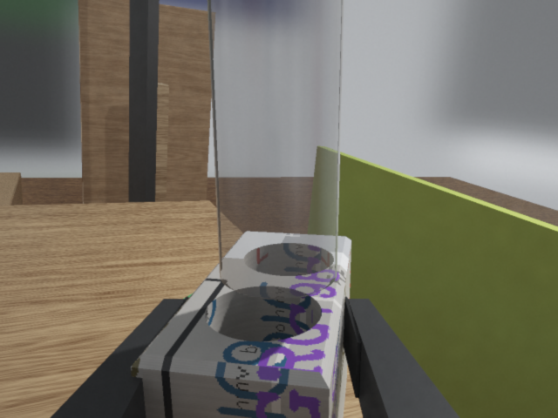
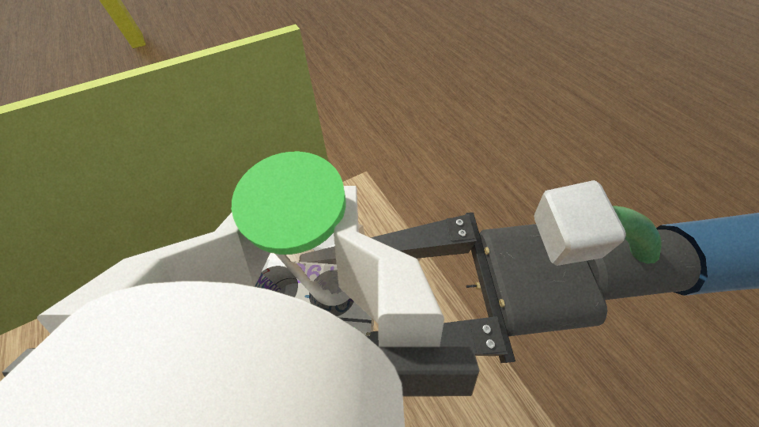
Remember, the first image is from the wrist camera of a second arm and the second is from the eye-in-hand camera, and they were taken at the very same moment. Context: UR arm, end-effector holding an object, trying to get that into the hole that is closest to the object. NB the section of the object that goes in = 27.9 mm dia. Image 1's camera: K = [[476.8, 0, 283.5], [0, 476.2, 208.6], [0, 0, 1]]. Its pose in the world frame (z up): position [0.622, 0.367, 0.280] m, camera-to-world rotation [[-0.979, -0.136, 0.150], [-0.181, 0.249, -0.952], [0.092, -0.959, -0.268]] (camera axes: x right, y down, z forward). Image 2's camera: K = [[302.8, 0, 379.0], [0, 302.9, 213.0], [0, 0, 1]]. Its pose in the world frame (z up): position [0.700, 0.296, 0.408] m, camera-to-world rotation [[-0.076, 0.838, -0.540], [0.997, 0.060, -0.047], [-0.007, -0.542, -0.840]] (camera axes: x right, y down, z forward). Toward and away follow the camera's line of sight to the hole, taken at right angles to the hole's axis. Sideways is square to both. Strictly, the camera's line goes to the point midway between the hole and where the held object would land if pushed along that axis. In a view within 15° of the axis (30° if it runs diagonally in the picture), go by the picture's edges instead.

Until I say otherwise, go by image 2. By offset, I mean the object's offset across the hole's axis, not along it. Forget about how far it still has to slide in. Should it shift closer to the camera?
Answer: Yes

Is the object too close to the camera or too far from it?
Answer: Too far

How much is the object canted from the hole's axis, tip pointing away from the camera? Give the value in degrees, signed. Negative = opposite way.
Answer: 0.0
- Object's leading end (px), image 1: (278, 276)
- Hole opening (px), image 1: (263, 310)
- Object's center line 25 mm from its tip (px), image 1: (277, 173)
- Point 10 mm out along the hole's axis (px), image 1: (262, 273)
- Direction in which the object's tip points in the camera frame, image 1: [0.01, 0.96, 0.27]
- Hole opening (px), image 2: (332, 292)
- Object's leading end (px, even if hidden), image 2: (333, 282)
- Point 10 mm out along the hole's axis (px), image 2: (330, 288)
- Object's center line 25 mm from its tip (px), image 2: (327, 269)
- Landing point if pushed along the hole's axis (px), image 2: (335, 286)
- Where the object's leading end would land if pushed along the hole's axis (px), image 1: (278, 314)
